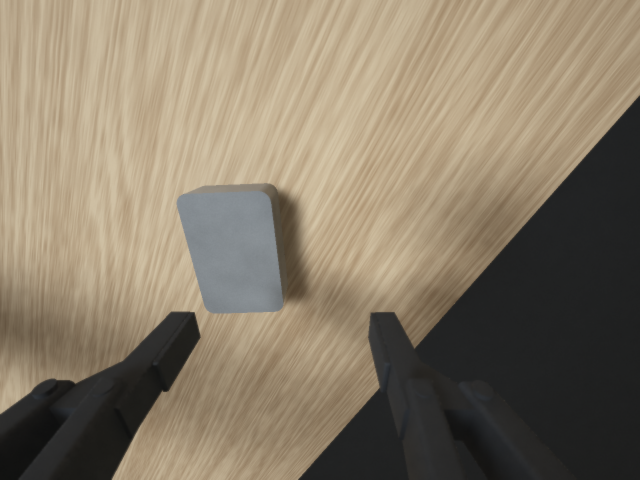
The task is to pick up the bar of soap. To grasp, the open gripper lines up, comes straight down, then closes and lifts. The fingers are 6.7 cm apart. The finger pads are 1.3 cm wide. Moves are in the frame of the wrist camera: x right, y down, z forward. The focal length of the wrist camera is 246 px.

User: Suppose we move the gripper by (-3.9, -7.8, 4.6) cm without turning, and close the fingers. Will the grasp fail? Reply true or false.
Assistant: true
